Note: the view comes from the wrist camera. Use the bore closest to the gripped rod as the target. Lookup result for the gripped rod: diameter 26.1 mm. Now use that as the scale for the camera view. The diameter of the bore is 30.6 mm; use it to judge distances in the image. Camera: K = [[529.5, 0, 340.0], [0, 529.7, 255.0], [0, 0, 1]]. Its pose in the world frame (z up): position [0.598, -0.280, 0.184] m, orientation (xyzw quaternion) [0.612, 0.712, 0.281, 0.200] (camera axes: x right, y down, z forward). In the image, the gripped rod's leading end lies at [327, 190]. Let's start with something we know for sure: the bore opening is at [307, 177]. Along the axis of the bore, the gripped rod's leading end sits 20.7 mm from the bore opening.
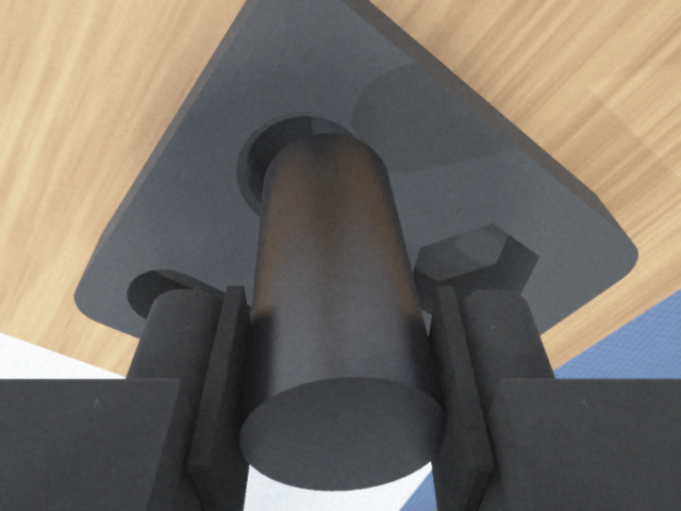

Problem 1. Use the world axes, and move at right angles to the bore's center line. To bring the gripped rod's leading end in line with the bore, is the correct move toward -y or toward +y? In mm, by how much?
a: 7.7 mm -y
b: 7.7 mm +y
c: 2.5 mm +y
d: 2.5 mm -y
d

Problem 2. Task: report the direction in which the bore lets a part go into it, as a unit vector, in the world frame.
[0.00, 0.00, -1.00]
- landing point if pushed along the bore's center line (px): [323, 142]
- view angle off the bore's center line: 32°

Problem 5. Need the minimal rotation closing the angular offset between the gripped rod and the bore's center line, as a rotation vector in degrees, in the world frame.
[0, 0, 0]

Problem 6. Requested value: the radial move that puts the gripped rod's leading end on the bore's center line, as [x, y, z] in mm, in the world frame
[10.0, -2.5, 0.0]

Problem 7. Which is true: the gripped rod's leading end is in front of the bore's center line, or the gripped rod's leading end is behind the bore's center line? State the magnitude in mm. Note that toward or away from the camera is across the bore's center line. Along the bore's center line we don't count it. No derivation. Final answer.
in front, 9.4 mm

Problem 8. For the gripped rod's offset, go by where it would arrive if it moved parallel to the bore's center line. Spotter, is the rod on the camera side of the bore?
Yes
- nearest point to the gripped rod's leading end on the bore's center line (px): [308, 227]
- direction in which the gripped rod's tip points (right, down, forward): [-0.06, -0.64, 0.76]
